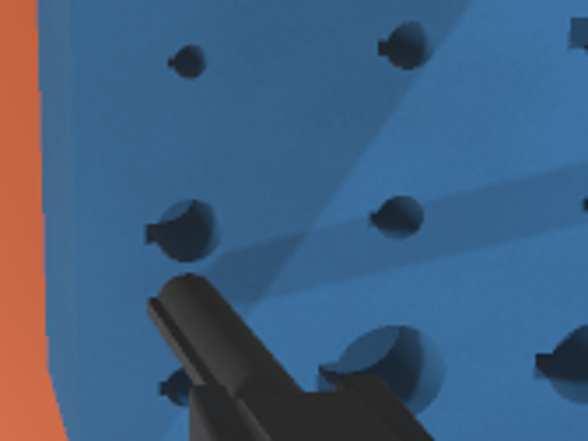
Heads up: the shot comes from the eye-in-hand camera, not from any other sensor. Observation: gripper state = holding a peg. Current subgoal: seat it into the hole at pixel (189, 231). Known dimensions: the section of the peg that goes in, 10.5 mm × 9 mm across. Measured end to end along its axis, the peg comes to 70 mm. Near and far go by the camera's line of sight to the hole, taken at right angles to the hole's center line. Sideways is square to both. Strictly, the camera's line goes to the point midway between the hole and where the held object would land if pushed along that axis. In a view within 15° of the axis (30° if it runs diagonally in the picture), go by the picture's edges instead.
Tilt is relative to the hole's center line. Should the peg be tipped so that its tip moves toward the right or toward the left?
Its tip should move toward the right.
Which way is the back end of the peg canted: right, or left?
It's canted right.
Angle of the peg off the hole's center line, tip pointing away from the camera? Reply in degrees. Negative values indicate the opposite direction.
1
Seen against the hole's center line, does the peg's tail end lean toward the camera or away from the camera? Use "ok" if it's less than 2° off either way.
ok
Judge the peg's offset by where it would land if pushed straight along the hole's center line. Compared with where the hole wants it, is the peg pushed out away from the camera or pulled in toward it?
Pushed out
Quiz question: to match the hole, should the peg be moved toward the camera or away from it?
Toward it
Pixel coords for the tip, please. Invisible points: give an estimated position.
(186, 301)
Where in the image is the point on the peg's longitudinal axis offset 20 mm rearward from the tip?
(224, 350)
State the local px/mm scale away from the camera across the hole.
6.2
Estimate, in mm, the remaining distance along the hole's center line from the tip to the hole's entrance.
4.3 mm
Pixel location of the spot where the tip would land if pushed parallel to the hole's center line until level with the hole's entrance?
(180, 290)
